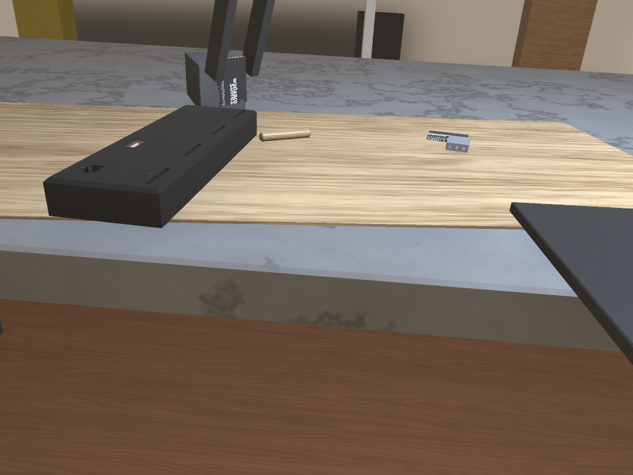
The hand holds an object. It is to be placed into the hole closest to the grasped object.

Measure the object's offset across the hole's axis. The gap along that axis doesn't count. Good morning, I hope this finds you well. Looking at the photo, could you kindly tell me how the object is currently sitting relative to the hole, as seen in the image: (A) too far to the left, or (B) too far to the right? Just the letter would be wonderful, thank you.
A

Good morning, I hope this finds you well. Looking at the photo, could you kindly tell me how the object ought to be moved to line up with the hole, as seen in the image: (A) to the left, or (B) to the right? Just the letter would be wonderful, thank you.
B

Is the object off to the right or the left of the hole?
It's off to the left.
